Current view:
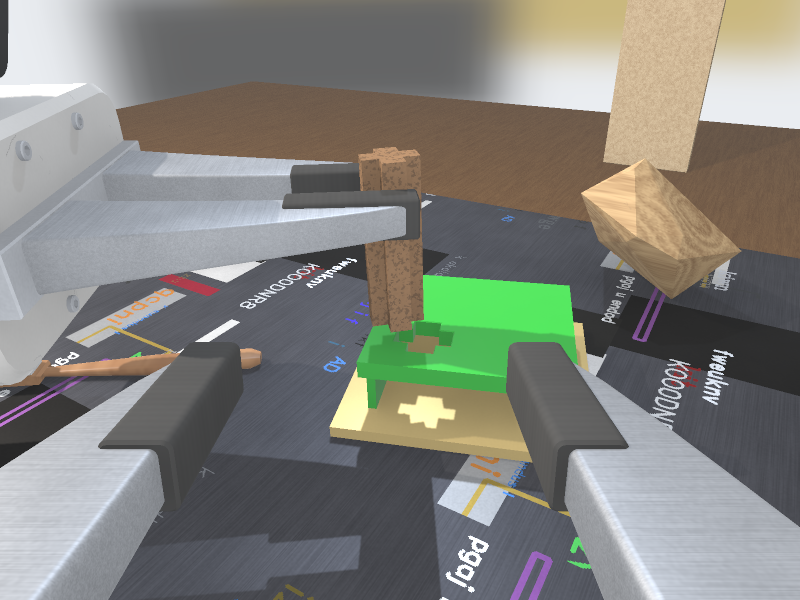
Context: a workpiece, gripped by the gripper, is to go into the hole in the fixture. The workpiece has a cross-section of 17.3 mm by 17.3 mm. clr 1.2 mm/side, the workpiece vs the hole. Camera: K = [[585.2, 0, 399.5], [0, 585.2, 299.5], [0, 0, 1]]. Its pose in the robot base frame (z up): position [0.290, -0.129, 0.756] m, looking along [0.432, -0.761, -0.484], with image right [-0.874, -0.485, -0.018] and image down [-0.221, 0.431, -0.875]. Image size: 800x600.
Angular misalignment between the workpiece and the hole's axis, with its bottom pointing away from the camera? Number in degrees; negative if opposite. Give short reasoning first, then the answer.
If it were straight, the workpiece would be seen about 59° from end-on
It's seen about 60° from end-on
Its rear end leans 60 - 59 = 1° away from the camera, so its bottom points toward the camera
So: -1
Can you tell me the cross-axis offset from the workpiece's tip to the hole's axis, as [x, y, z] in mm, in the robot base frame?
[-7.6, -5.4, 0.0]
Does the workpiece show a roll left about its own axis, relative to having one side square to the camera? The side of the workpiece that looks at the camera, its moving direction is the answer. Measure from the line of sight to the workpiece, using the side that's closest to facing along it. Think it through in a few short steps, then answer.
Across its bottom, its midline runs from (371, 321) to (421, 314)
Square to the camera, that would run from (371, 319) to (422, 316)
So it's rolled about 9° right
So: no
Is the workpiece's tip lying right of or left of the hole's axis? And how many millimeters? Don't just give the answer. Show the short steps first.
Bottom at (396, 318), hole at (423, 336)
Gap along the axis ≈ 8.1 mm
Pushed straight in, it lands at (397, 338)
Its miss has a component of 26.8 px left
Scale that way ≈ 2.89 px/mm
Offset = 26.8 / 2.89 = 9.3 mm
So: 9.3 mm left
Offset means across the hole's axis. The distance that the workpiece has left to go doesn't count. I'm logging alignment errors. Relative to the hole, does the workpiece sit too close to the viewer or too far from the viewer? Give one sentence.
It sits too close to the viewer.
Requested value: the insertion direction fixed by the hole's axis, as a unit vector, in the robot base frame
[0.00, 0.00, -1.00]
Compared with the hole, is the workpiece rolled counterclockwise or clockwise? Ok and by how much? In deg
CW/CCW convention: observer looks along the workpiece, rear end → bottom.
22° counterclockwise
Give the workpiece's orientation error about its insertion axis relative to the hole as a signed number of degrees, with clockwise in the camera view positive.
-22°
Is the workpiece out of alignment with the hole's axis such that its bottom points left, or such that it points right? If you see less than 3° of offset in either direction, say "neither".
neither
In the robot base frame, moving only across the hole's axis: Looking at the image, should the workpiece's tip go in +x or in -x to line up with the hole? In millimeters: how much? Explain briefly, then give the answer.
Move right ≈ 9.3 mm, along [-0.88, -0.48, 0.00]
Move away from the camera ≈ 1.1 mm, along [0.48, -0.88, 0.00]
x: 9.3 × -0.88 + 1.1 × 0.48 = -7.7 mm
So: 7.7 mm -x
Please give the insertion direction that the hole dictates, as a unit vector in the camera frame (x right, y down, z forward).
[0.02, 0.87, 0.48]
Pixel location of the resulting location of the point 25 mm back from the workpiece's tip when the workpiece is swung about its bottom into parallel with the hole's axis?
(395, 250)
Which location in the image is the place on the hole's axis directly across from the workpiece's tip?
(423, 316)
